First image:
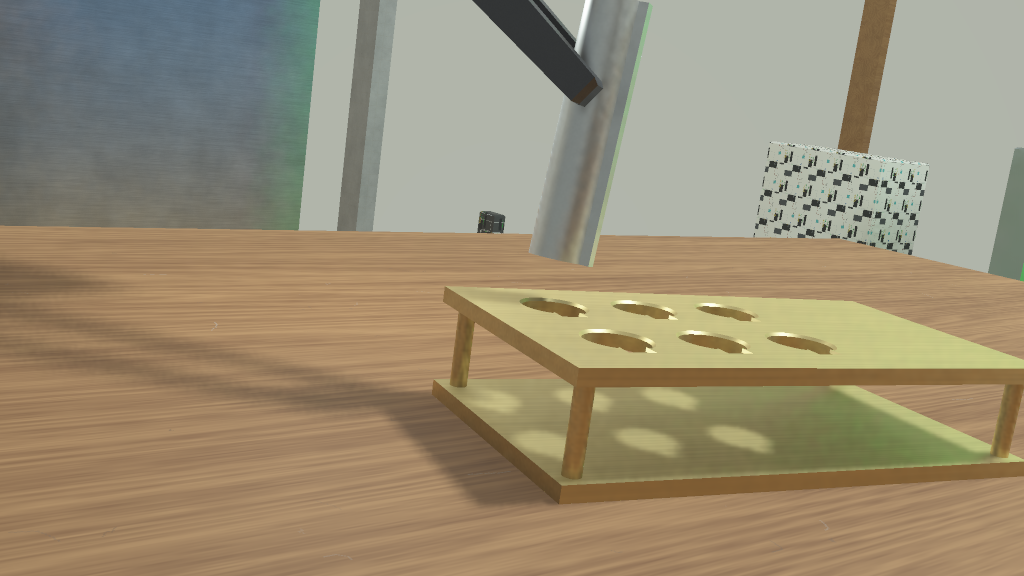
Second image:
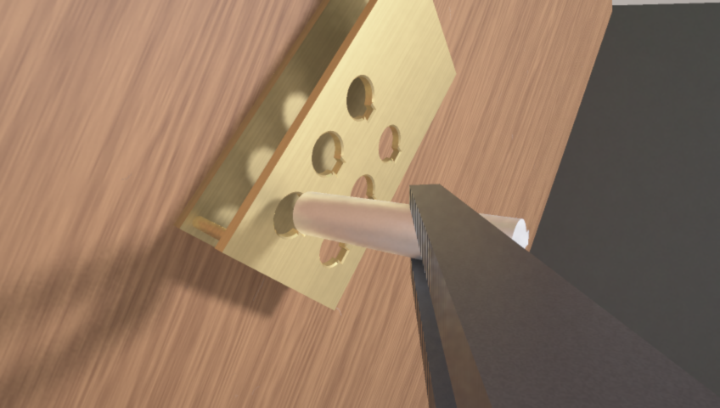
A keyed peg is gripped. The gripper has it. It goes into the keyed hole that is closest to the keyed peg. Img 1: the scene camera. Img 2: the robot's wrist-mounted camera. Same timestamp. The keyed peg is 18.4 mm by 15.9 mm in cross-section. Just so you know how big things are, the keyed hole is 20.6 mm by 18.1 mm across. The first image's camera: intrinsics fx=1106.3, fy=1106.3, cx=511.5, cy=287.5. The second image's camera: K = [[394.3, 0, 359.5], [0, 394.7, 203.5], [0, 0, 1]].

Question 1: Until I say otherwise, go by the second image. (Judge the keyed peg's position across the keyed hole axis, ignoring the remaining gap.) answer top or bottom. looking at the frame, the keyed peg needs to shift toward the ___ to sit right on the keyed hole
bottom
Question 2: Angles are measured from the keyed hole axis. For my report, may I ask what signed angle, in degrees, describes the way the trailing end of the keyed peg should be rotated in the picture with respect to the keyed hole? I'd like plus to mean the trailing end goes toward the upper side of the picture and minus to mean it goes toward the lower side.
-8°
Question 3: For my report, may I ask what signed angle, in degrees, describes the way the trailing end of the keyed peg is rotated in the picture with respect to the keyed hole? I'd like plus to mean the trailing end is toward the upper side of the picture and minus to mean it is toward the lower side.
+8°
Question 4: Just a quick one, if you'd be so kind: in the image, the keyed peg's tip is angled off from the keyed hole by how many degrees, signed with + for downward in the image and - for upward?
+8°
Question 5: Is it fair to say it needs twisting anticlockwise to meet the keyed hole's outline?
No
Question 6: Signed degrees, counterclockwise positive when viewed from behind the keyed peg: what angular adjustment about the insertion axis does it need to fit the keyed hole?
-42
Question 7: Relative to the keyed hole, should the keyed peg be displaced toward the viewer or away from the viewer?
Away from the viewer
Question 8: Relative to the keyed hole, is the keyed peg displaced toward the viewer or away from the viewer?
Toward the viewer
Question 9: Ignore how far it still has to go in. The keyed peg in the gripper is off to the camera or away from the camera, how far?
To the camera, 5.8 mm.
